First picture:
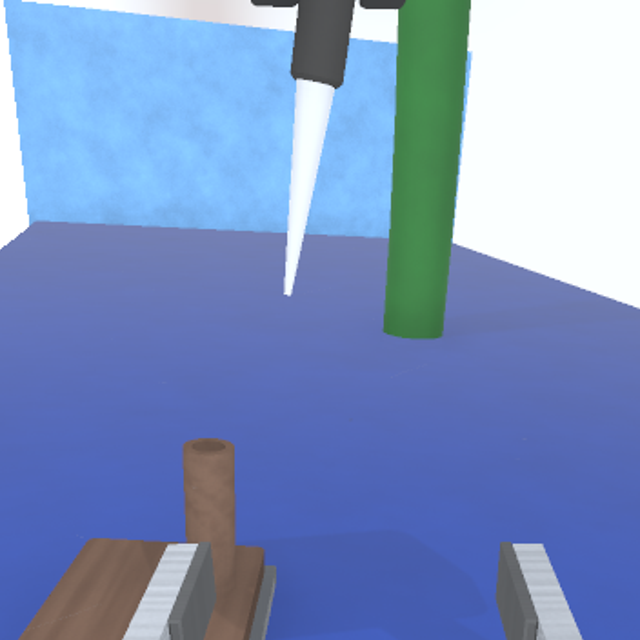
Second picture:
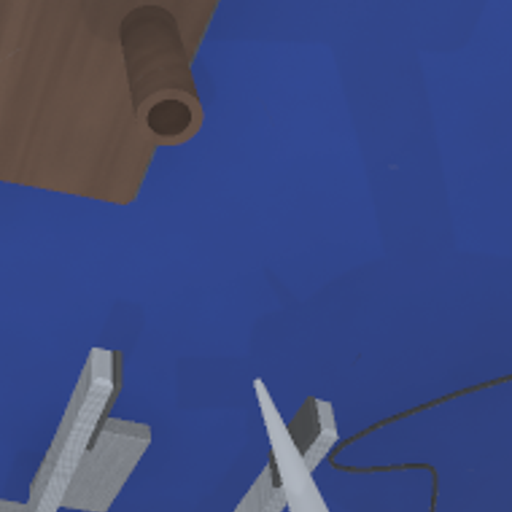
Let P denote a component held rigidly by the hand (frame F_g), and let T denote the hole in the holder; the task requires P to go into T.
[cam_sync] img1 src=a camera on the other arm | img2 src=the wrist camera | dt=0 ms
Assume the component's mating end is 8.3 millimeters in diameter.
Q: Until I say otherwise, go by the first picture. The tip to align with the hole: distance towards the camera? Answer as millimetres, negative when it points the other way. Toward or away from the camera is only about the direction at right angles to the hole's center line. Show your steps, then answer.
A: The first picture: tip at x=287, y=294, hole at x=208, y=446
The second picture: tip at x=257, y=381, hole at x=169, y=118
Let g be the gap along the axis, d the offset away from the first picture's camera, and s the offset to the right in the first picture
s ≈ 20.5 mm
In the first picture it looks 35.4 mm out along the axis: 0.94 g + 0.33 d - 0.02 s = 35.4
In the second picture it looks 57.6 mm out along the axis: 0.52 g - 0.79 d + 0.34 s = 57.6
Solving: g = 49.2 mm, d = -31.7 mm
Answer: -31.7
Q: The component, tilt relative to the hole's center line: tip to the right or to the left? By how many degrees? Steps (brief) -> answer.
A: Tip at x=287, y=294
50 mm back along its center line: x=320, y=50
If it were straight, that would be at x=292, y=45
The difference has a component of 28.5 px to the right
At about 4.82 px/mm, that's 28.5 / 4.82 = 5.9 mm
Its tail end leans asin(5.9 / 50) = 7° that way, so its tip points to the left
Answer: left, 7°
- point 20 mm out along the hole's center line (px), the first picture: x=206, y=379
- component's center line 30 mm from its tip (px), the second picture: x=301, y=493
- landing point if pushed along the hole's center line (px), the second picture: x=222, y=239
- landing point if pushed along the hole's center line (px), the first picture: x=283, y=488
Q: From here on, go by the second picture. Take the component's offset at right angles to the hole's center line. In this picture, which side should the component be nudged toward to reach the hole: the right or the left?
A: It should be nudged toward the left.
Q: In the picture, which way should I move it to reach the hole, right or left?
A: left
